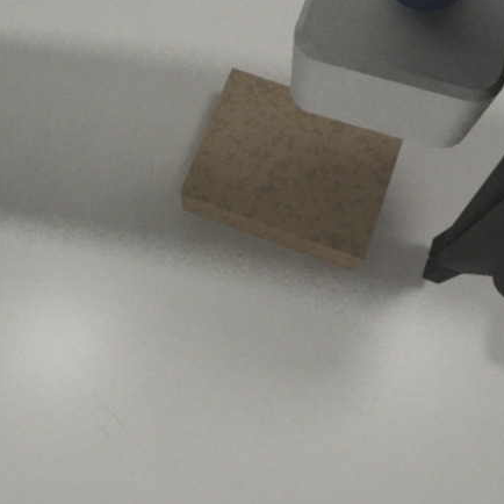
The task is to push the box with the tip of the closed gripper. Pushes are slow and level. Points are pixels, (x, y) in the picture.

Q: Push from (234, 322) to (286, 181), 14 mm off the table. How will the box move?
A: It slides along with almost no turn.
